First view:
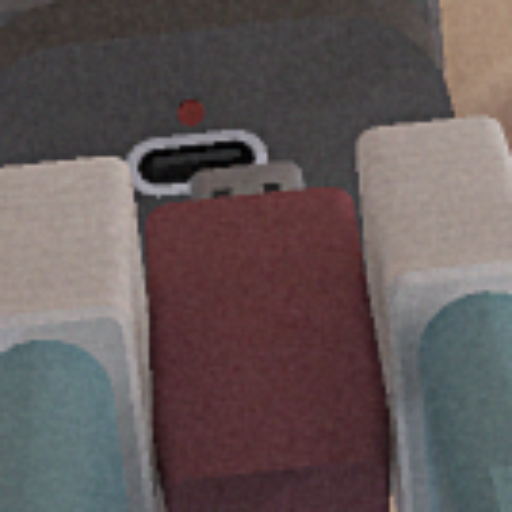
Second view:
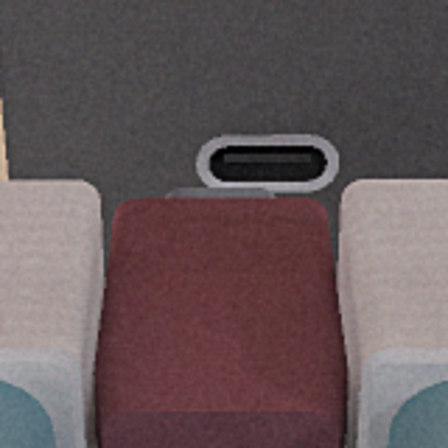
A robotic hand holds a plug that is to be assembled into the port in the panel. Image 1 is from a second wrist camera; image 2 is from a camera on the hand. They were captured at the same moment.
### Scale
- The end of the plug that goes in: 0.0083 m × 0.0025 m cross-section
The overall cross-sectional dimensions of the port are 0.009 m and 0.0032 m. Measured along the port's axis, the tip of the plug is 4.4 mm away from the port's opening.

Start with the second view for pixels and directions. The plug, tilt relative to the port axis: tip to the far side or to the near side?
Far side
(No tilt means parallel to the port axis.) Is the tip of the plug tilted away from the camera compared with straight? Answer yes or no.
yes
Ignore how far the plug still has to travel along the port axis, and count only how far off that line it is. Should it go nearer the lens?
Yes
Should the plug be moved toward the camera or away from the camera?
toward the camera
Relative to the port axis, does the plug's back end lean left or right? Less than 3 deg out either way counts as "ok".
ok
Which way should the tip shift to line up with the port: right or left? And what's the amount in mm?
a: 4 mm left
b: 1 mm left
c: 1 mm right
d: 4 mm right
d
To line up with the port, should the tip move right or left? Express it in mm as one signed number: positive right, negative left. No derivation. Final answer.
4
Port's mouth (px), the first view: (196, 162)
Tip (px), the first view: (245, 177)
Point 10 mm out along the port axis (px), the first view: (201, 232)
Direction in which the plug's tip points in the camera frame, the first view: [-0.06, -0.42, 0.91]
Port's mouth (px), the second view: (267, 163)
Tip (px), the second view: (220, 202)
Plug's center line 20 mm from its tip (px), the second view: (220, 337)
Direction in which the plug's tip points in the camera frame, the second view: [0.04, -0.46, 0.89]
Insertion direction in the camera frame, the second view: [0.04, -0.55, 0.83]
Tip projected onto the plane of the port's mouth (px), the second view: (220, 172)
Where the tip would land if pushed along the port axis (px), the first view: (242, 148)
